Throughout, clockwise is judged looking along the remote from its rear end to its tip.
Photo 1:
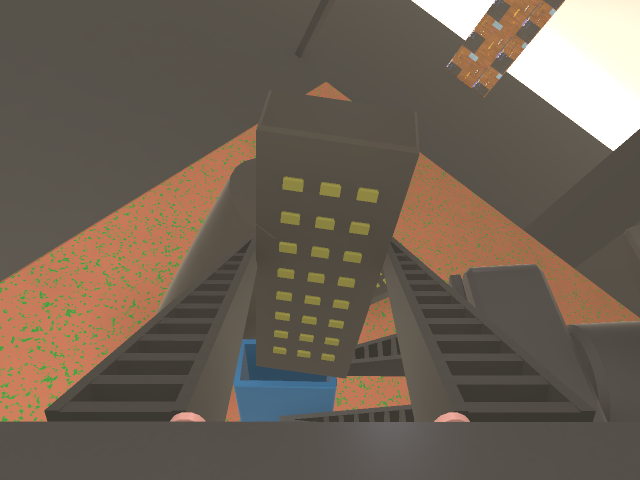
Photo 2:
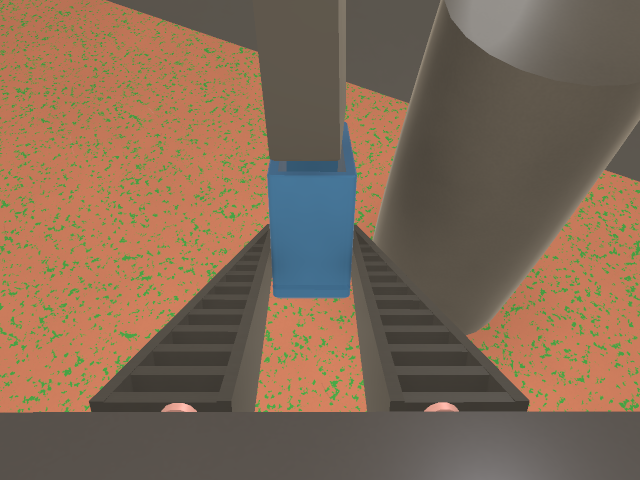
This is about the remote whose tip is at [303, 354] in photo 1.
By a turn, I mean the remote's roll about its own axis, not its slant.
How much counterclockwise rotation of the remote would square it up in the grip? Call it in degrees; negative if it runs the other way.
6
